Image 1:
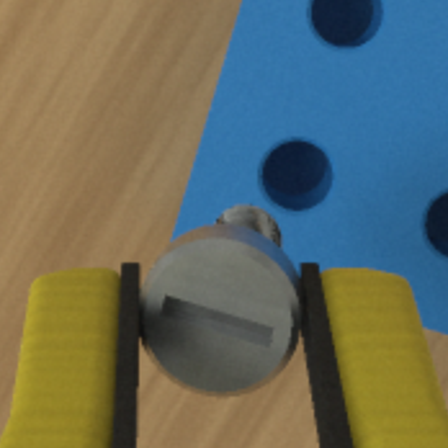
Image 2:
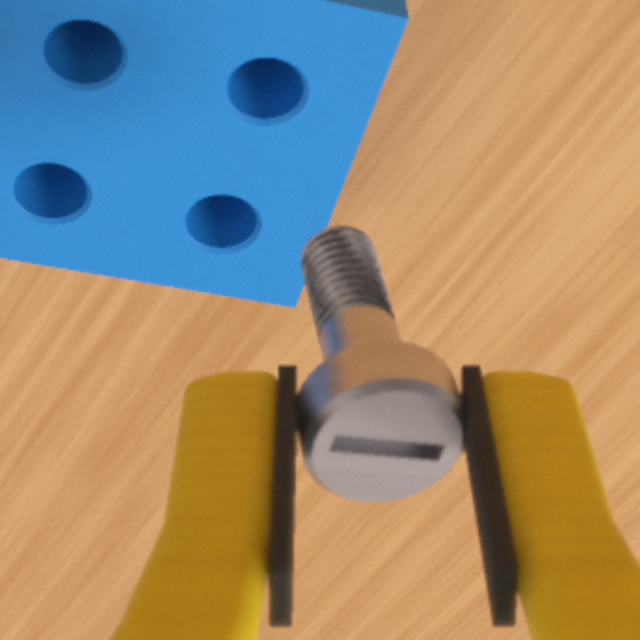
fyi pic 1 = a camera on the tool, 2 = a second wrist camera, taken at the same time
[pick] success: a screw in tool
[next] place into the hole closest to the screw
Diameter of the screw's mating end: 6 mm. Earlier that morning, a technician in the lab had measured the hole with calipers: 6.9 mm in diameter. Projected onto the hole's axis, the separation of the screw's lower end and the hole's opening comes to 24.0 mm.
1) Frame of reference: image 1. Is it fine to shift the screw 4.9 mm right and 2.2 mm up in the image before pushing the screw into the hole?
Not yet. Tilt the screw's tail end 5° right and 6° up in the image, pivoting on its tip. Then make that move, and guide it straight in.
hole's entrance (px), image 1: (297, 176)
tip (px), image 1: (246, 238)
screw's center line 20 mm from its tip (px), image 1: (219, 313)
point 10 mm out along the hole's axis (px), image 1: (301, 189)
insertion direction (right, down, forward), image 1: [0.05, -0.08, 0.99]
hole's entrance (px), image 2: (265, 91)
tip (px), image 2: (337, 253)
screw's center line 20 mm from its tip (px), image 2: (383, 430)
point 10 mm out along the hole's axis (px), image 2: (268, 163)
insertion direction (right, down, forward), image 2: [-0.05, -0.67, 0.74]
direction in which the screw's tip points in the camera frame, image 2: [-0.15, -0.58, 0.80]
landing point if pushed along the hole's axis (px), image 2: (320, 69)
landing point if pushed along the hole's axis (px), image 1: (246, 198)
